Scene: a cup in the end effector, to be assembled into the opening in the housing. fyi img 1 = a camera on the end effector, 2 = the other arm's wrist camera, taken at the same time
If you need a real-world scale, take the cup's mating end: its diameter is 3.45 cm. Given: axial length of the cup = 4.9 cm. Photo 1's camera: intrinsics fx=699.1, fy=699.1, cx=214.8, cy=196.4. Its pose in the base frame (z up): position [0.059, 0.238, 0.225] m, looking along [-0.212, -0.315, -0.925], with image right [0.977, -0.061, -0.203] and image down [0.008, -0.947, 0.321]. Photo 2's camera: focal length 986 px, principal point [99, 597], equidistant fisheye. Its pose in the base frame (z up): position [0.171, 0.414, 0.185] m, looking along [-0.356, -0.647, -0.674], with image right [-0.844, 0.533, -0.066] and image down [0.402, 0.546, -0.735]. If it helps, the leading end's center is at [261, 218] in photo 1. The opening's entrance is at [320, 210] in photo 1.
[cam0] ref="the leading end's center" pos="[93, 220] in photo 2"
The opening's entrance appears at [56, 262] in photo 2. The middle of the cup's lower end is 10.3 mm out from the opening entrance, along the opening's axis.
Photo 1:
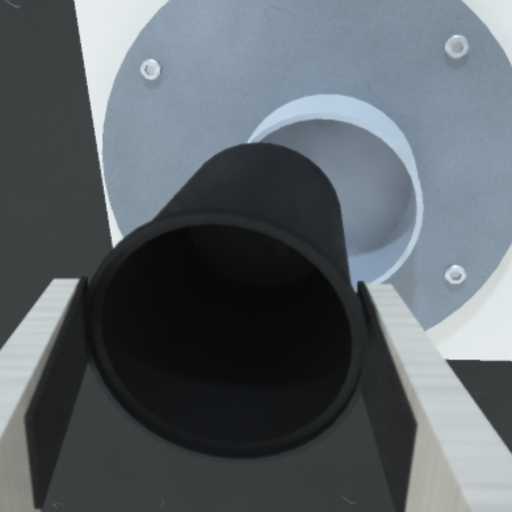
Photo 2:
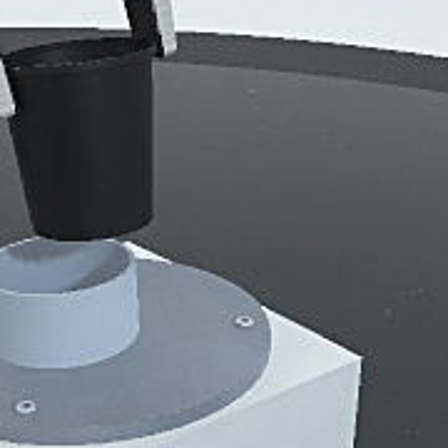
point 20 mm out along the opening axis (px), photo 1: [314, 243]
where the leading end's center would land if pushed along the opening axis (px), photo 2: [95, 253]
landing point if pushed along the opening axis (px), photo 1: [267, 203]
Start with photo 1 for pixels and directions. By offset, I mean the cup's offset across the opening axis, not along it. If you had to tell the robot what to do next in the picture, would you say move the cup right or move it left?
I'd say move it right.
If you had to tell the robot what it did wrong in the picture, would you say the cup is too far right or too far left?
I'd say it's too far left.
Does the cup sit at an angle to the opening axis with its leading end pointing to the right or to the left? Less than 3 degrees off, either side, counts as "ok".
ok
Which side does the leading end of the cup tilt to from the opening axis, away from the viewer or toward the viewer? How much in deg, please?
2.5 degrees toward
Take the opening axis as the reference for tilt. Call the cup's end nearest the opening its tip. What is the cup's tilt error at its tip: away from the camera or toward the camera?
The tip is off by 2.5° toward the camera.
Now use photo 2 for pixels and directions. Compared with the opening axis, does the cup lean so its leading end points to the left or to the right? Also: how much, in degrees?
2.2 degrees right
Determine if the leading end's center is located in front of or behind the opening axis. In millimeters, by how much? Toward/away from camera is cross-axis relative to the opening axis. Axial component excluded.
4.6 mm behind
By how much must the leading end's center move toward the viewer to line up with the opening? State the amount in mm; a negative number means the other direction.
4.6
